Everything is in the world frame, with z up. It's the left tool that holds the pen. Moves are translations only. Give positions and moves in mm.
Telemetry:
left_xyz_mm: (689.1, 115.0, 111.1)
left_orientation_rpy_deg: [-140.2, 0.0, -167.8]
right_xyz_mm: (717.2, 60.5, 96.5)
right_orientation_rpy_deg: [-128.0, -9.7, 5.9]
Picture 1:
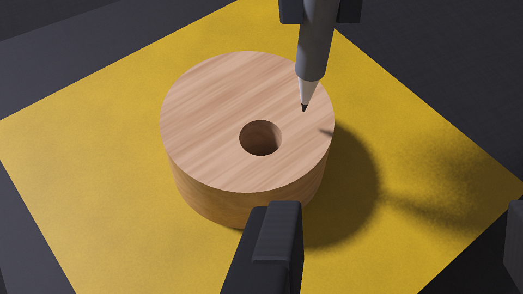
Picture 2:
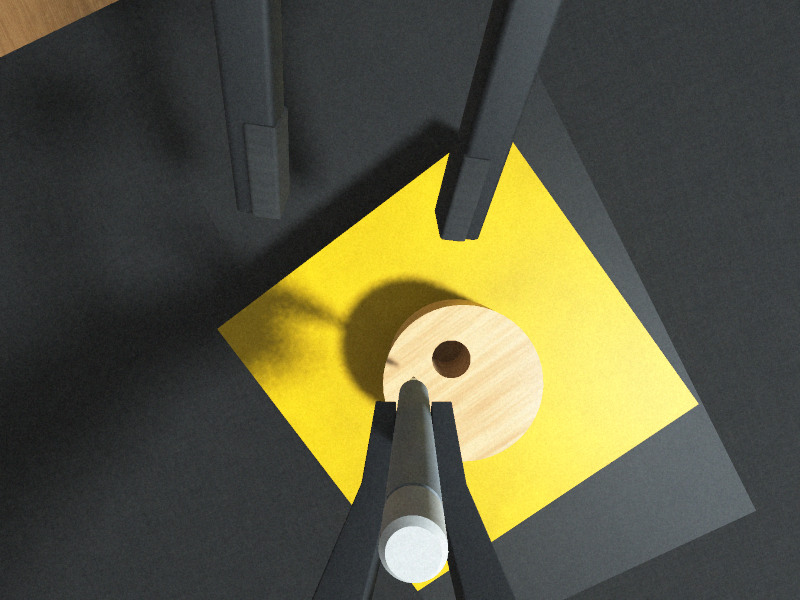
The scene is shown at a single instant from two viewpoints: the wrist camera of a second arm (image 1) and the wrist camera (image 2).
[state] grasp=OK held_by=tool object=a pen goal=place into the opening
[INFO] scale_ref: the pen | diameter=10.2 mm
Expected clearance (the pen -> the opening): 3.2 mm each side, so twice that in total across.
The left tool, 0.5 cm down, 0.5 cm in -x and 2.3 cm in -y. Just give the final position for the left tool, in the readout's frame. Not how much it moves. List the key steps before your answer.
Now at (689.1, 115.0, 111.1)
Move by (-5.0, -23.0, -5.0)
x: 689.1 - 5.0 = 684.1
y: 115.0 - 23.0 = 92.0
z: 111.1 - 5.0 = 106.1
Answer: (684.1, 92.0, 106.1)
